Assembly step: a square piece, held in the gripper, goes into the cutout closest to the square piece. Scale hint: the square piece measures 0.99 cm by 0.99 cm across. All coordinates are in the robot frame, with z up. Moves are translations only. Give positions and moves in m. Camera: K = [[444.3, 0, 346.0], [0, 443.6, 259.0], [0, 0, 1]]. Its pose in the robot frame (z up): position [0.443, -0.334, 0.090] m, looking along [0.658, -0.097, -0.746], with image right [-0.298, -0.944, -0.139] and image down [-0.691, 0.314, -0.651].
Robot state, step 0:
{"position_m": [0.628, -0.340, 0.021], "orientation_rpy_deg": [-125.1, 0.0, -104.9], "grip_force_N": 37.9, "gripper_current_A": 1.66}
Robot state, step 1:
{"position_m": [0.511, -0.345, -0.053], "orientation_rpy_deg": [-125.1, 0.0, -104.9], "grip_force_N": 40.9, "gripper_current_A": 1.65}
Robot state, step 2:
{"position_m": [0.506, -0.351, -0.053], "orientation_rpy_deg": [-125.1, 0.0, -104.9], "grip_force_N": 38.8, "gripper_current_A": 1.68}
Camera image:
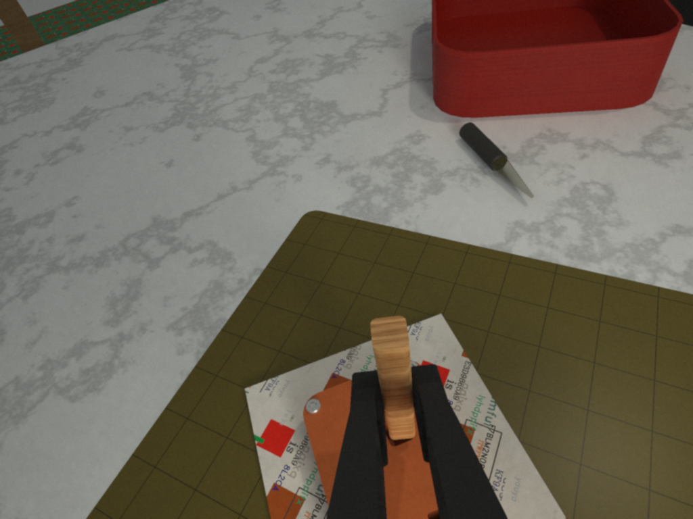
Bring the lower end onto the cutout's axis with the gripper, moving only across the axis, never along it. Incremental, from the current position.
[0.001, 0.001, 0.000]
